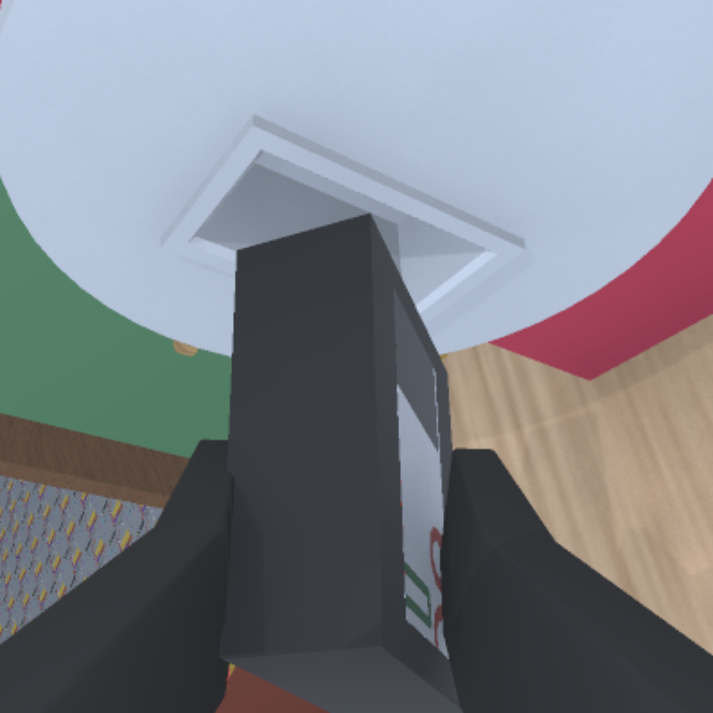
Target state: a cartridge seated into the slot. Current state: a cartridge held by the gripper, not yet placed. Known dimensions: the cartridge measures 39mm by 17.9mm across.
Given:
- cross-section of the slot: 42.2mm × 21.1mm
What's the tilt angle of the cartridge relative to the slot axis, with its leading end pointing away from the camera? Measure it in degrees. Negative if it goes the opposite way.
1
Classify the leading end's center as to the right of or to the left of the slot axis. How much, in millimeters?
0.9 mm right
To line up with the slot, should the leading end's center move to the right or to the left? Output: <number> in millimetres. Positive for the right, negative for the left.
-0.9
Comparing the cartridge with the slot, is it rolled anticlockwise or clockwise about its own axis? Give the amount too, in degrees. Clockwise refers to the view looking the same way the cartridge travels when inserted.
35° clockwise
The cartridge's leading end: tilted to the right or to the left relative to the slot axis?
Right
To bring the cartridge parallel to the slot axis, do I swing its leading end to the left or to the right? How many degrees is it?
2° left
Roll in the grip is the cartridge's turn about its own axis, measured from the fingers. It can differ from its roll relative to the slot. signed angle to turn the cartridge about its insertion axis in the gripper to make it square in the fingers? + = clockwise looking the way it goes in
+23°
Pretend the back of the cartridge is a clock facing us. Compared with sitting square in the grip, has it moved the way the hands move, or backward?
It has moved backward, 23°.
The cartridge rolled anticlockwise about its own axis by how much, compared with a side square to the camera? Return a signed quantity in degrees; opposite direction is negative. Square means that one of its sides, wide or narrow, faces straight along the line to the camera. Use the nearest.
18
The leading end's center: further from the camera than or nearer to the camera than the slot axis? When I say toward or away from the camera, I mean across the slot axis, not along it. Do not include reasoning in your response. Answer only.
Nearer
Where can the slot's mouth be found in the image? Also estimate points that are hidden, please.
(343, 249)
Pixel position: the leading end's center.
(352, 315)
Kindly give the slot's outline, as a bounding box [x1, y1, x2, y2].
[196, 157, 487, 319]
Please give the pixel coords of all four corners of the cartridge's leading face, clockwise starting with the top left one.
(236, 248), (370, 210), (447, 370), (339, 392)
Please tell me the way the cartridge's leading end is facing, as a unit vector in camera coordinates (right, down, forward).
[0.02, -0.92, 0.39]
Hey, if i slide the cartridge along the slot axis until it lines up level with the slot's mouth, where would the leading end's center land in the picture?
(347, 208)
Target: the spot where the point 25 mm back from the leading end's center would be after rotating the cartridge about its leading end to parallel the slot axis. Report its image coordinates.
(360, 475)
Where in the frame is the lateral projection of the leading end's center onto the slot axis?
(348, 351)
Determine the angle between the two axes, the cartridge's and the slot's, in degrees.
2
